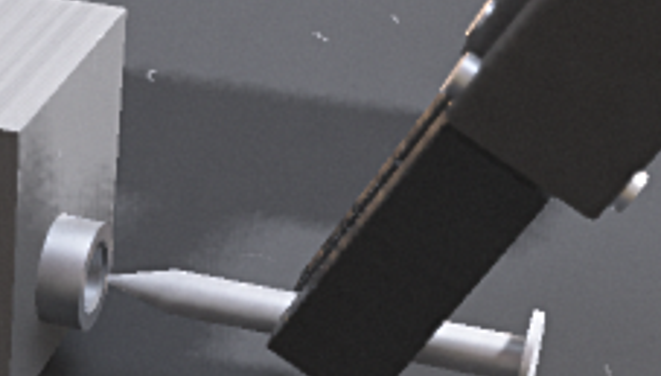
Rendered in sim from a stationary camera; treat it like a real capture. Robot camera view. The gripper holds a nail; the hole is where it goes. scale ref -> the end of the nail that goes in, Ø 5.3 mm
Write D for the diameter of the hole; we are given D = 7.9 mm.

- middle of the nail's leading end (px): [107, 279]
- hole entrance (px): [96, 276]
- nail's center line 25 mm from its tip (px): [311, 319]
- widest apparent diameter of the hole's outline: 65 px
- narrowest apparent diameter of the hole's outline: 16 px
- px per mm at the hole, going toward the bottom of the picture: 8.4
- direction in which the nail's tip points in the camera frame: [-0.94, -0.20, 0.28]
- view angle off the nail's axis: 76 degrees
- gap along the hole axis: 1.4 mm
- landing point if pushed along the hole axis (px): [96, 277]
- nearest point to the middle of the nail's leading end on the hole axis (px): [107, 279]
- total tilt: 0 degrees
